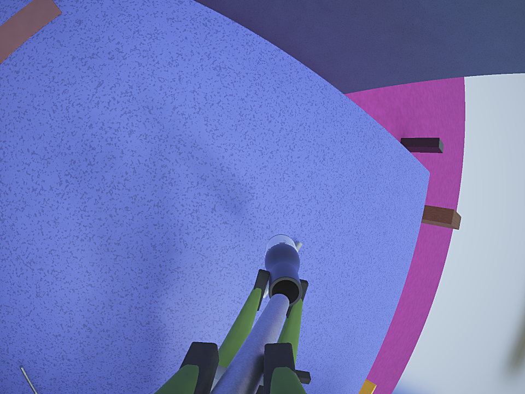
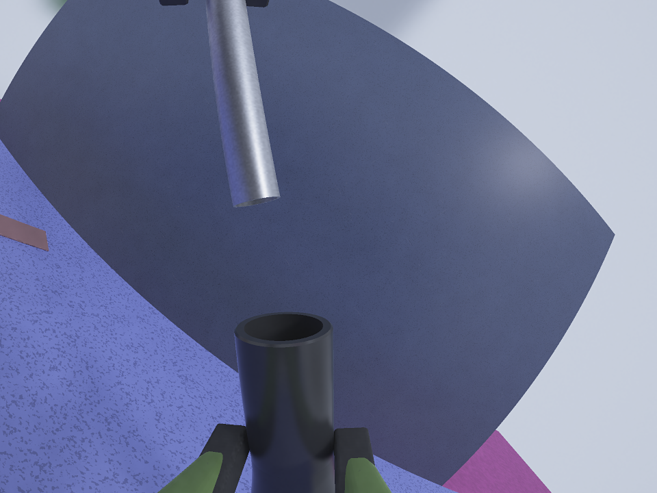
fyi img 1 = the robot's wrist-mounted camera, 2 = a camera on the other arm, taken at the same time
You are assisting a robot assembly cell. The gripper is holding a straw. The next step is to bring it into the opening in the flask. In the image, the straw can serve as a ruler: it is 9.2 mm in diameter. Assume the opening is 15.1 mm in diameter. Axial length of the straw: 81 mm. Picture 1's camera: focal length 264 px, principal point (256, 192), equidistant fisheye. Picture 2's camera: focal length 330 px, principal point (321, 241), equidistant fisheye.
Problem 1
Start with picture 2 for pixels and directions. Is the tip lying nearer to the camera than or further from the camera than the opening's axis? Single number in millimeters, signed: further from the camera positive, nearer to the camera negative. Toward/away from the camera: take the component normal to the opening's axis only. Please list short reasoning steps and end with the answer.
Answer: Picture 2: tip at (256, 201), opening at (283, 325)
Picture 1: tip at (279, 303), opening at (285, 292)
Let g be the gap along the axis, d the offset away from picture 2's camera, and s the offset to the right in picture 2
s ≈ -4.1 mm
In picture 2 it looks 23.4 mm out along the axis: 0.94 g + 0.34 d + 0.01 s = 23.4
In picture 1 it looks 4.6 mm out along the axis: 0.38 g - 0.91 d + 0.18 s = 4.6
Solving: g = 23.5 mm, d = 4.0 mm
Final answer: +4.0
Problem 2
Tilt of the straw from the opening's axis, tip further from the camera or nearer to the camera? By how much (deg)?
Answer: 4° nearer
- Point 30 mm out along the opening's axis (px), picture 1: (287, 317)
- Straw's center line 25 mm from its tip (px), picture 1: (269, 324)
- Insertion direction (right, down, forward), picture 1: [0.07, -0.01, 1.00]
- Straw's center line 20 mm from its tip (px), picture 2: (239, 106)
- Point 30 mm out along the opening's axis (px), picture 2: (278, 164)
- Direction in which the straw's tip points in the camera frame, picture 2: [0.20, 0.98, 0.04]
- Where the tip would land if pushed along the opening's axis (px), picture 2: (261, 320)
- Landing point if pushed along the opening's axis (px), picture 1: (278, 285)
